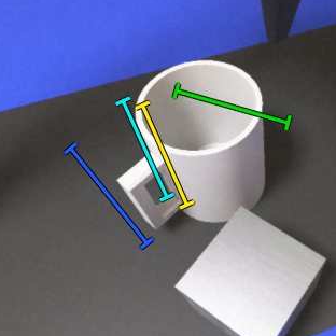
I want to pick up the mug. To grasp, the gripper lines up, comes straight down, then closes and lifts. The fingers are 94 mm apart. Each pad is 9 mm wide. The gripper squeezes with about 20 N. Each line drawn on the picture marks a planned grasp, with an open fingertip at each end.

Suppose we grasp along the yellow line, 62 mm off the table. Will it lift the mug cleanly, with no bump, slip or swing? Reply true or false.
true
